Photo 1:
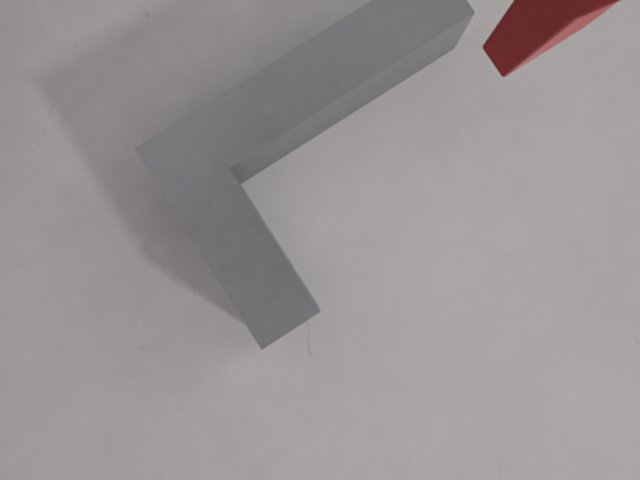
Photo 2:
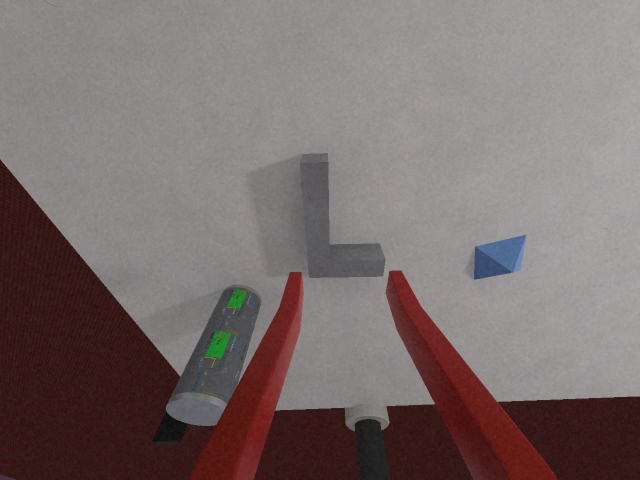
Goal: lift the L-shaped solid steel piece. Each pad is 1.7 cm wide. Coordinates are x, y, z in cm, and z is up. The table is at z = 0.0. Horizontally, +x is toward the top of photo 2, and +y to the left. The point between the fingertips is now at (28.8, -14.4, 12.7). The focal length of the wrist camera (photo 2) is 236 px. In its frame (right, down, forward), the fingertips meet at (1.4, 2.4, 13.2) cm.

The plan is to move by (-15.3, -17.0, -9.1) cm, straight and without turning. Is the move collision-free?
Yes.
